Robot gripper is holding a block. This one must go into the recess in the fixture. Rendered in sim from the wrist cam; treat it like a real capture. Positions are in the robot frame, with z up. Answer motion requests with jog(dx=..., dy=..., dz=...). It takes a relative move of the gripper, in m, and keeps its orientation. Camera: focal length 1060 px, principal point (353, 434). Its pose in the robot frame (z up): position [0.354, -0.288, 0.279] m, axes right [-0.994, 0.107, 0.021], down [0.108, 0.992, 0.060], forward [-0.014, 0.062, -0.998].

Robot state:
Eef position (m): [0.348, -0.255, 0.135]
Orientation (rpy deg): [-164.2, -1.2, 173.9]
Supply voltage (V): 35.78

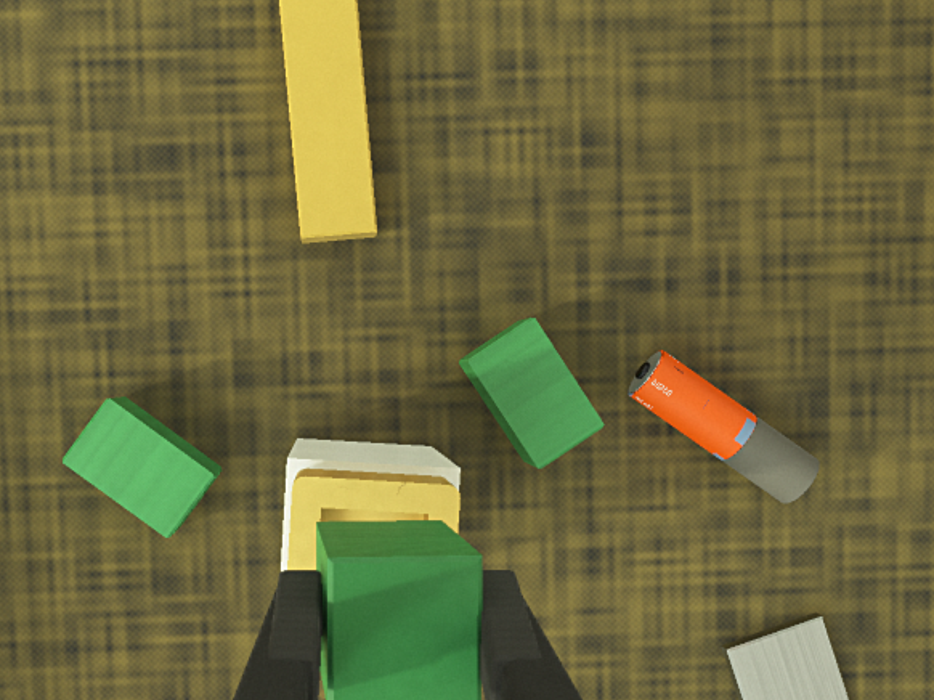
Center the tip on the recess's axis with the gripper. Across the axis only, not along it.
jog(dx=0.000, dy=0.004, dz=0.000)
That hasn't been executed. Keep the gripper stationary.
jog(dx=0.000, dy=0.000, dz=0.000)
